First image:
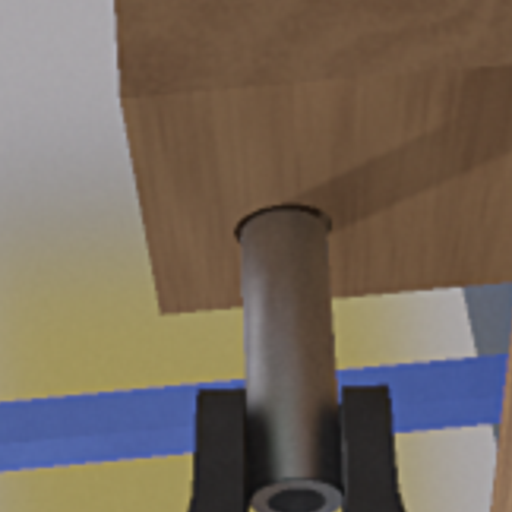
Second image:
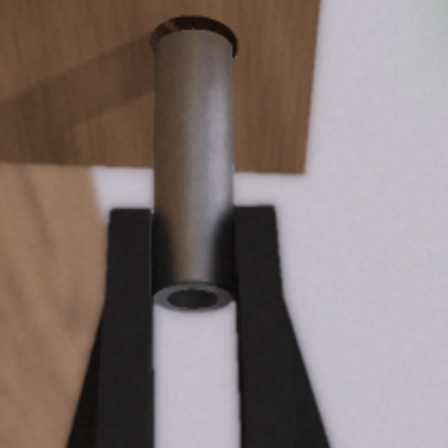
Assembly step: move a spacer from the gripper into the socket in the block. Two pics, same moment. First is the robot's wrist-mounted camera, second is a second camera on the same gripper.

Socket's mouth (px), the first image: [283, 229]
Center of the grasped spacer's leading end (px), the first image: [284, 236]
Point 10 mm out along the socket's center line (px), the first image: [295, 340]
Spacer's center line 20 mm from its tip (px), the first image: [294, 454]
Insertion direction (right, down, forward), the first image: [-0.10, -0.87, 0.48]
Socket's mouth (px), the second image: [194, 44]
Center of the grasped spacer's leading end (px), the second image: [193, 50]
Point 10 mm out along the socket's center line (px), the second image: [187, 133]
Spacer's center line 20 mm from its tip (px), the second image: [193, 254]
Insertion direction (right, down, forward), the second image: [0.06, -0.79, 0.61]
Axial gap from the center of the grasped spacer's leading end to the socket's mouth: 0.7 mm
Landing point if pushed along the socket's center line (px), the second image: [194, 44]
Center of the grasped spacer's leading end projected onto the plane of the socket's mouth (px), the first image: [283, 229]

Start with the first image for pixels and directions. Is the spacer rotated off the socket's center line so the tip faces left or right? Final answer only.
Right

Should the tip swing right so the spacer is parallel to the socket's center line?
No

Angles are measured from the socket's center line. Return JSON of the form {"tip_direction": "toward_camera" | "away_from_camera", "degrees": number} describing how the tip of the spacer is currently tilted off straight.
{"tip_direction": "away_from_camera", "degrees": 8}

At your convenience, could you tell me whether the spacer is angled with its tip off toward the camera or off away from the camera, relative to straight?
Away

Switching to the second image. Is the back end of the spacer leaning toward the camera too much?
No

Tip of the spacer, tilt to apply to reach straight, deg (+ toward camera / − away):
-7°
